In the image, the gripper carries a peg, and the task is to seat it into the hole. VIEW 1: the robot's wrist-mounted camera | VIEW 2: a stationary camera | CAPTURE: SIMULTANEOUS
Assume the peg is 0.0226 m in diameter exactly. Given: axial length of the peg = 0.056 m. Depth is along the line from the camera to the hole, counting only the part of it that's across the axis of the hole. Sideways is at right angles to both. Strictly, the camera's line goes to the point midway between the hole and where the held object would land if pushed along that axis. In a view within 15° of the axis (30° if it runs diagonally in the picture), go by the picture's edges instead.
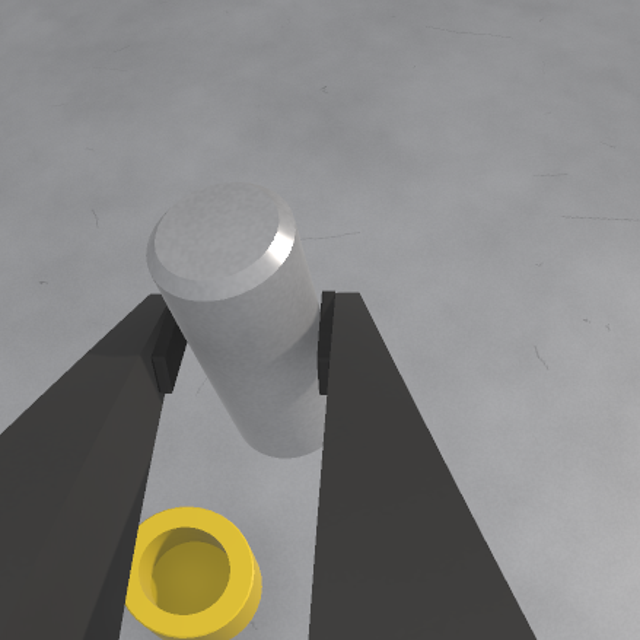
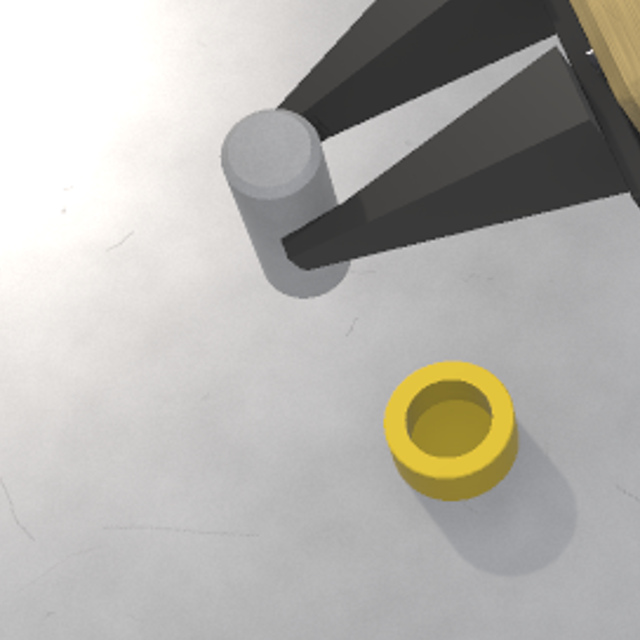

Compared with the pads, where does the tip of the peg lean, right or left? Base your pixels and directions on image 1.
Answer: right
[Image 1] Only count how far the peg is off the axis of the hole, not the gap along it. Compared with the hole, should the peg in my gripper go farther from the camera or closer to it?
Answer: It should go closer to the camera.
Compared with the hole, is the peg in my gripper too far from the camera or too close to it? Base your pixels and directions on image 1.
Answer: It's too far from the camera.
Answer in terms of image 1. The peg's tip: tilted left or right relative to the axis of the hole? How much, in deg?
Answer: right, 6 degrees
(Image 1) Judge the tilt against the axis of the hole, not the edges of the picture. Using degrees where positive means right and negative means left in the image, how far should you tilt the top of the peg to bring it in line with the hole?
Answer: 6°
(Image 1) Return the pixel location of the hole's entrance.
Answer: (183, 570)
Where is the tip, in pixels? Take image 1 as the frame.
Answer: (292, 411)
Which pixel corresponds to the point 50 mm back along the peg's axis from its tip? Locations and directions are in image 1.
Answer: (225, 254)
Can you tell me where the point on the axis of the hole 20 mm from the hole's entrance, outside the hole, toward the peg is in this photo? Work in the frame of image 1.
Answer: (163, 545)
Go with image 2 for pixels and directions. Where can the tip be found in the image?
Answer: (307, 260)
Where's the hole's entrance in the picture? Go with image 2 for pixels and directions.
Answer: (448, 418)
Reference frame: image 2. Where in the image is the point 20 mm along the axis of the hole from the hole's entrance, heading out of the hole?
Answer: (439, 383)
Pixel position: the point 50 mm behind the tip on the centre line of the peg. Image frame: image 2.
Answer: (273, 162)
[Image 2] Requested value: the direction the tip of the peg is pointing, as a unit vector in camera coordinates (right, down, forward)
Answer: [0.05, 0.31, 0.95]
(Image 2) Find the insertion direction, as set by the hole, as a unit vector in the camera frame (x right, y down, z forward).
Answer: [0.10, 0.40, 0.91]
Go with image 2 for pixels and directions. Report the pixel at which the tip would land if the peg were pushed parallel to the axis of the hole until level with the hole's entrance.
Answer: (340, 351)
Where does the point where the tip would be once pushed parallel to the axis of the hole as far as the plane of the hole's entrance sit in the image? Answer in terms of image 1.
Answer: (309, 496)
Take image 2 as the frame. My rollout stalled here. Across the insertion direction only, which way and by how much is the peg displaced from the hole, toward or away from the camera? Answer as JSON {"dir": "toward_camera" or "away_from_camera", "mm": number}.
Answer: {"dir": "away_from_camera", "mm": 30}
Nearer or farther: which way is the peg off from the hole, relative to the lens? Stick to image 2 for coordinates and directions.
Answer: Farther
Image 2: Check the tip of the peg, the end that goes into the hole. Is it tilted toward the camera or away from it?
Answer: Away from it
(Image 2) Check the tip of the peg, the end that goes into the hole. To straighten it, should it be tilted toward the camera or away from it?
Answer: Toward the camera
